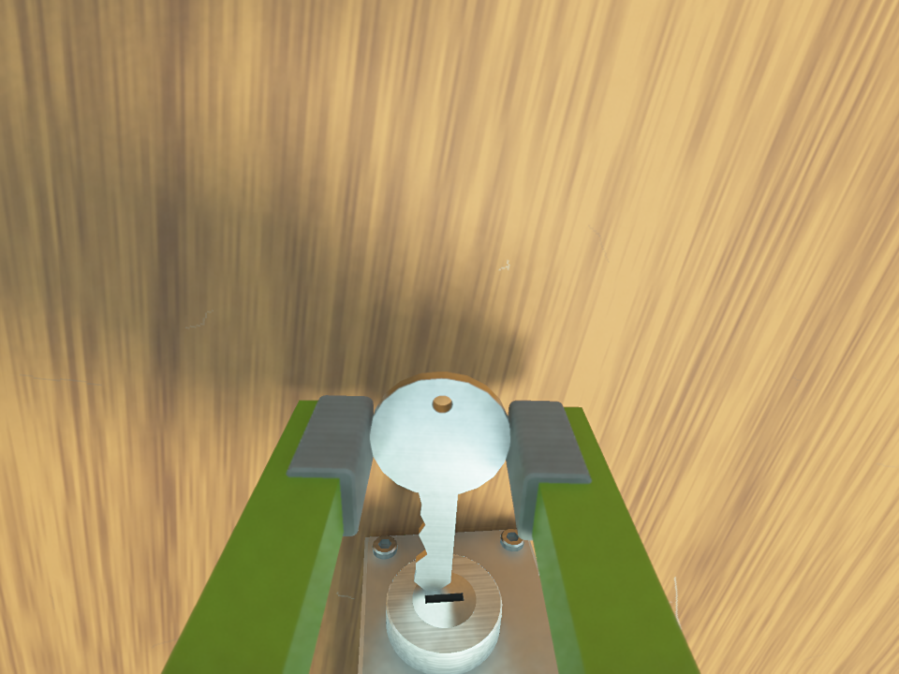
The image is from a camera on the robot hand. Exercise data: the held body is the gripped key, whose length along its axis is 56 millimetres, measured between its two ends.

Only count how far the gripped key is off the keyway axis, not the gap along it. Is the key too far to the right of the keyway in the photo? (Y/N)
N
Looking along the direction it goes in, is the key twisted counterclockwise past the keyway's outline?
No.
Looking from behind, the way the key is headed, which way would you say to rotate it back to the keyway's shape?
Counterclockwise.
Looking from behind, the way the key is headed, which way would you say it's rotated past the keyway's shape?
Clockwise.
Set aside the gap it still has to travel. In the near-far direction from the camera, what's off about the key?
It's too far from the camera.
